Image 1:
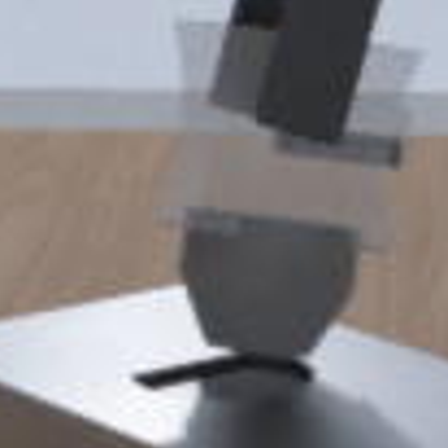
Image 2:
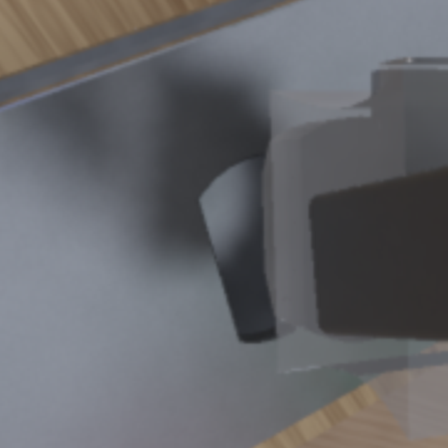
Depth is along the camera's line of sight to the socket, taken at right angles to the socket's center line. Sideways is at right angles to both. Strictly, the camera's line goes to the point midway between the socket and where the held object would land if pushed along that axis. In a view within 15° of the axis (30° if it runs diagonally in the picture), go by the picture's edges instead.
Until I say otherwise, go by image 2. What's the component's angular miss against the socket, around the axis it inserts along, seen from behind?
19 degrees clockwise
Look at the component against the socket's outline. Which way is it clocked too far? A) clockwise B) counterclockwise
A
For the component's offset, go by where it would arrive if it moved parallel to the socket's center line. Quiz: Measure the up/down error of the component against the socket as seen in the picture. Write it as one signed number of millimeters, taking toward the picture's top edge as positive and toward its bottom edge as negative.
+6 mm
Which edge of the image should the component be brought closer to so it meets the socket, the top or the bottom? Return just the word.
bottom
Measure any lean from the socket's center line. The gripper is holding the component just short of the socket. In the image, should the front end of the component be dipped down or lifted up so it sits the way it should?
up
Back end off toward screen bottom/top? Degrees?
Toward screen top, 6°
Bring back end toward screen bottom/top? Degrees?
Toward screen bottom, 6°
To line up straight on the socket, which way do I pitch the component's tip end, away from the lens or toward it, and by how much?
Toward the lens, 12°
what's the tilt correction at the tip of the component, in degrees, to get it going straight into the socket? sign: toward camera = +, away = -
+12°
